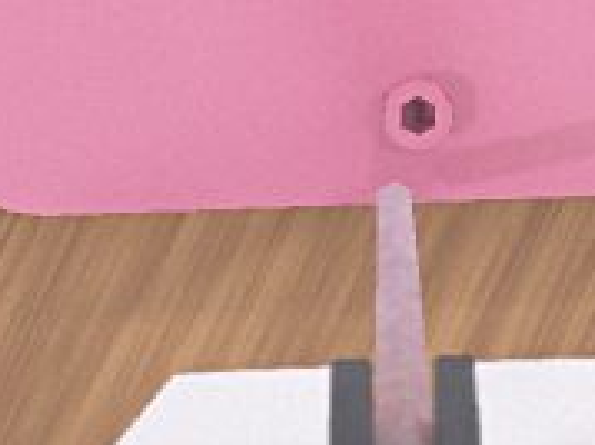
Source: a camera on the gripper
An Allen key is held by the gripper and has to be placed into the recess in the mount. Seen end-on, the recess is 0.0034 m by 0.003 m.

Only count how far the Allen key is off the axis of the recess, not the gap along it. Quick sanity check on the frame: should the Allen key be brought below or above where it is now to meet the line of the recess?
Above
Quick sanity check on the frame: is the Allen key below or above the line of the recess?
Below
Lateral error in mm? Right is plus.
-2 mm
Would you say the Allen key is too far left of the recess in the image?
Yes
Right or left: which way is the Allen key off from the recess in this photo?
It's off to the left.
